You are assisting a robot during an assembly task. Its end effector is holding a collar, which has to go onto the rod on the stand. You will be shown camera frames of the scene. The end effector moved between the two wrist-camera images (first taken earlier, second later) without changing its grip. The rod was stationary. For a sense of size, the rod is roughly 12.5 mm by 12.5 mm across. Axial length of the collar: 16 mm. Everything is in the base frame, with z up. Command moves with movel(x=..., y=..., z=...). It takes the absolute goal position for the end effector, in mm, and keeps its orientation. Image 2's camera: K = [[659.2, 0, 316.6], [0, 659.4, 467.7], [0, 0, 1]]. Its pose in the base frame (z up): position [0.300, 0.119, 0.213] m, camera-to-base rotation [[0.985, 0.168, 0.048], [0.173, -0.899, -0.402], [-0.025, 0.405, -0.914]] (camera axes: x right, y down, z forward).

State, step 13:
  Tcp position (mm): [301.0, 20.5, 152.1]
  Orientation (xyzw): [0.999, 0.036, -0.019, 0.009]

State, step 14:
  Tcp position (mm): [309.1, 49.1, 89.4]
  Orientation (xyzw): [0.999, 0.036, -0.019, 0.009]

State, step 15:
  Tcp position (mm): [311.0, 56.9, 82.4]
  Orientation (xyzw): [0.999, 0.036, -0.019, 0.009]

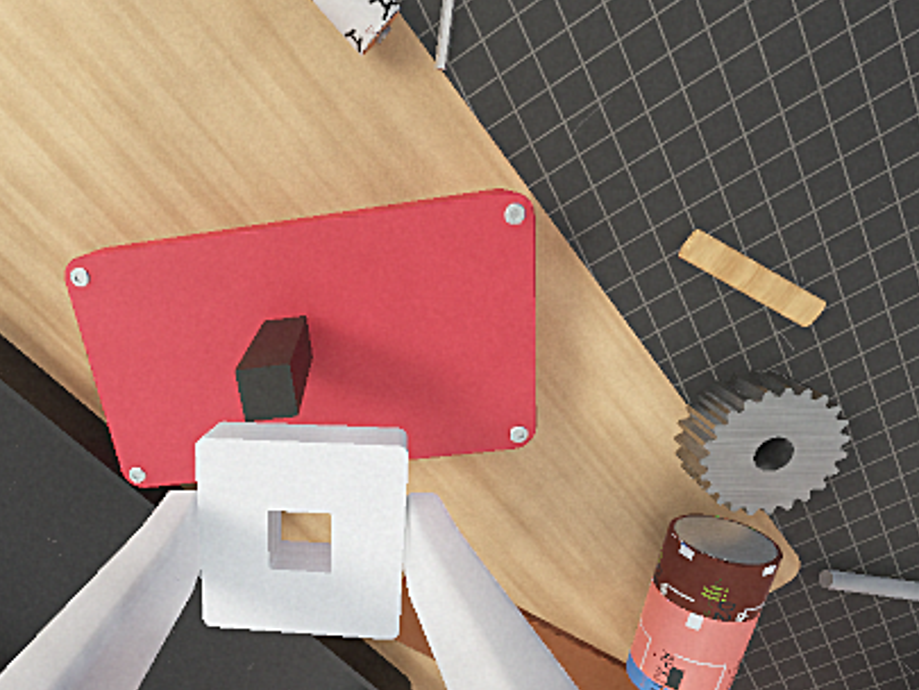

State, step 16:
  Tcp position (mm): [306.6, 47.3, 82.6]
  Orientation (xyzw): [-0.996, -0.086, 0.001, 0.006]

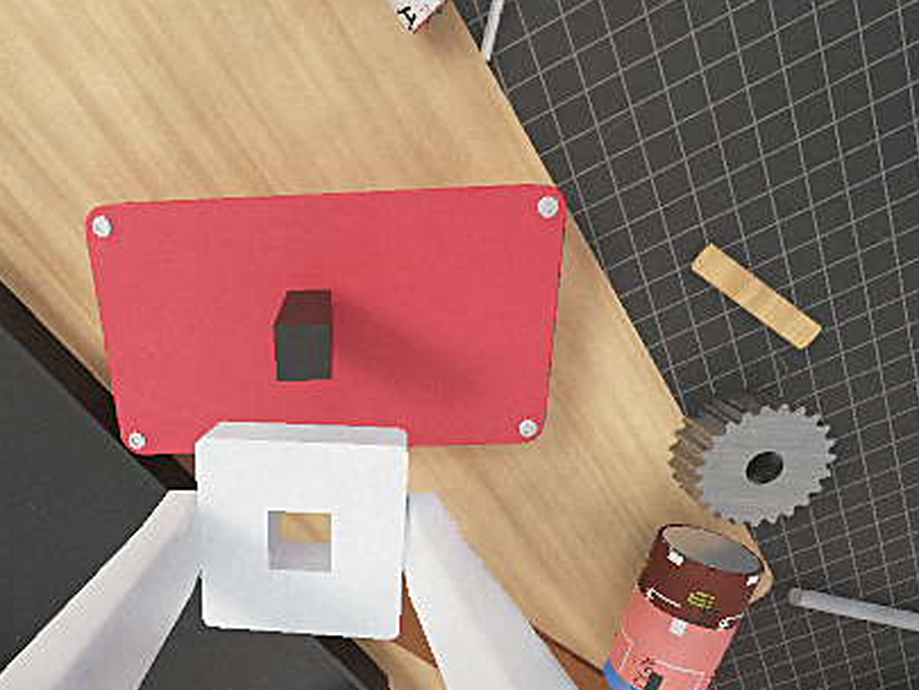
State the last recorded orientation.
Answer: [-0.996, -0.086, 0.001, 0.006]
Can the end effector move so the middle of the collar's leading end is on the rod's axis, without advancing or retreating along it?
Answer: movel(x=298.6, y=84.3, z=82.6)
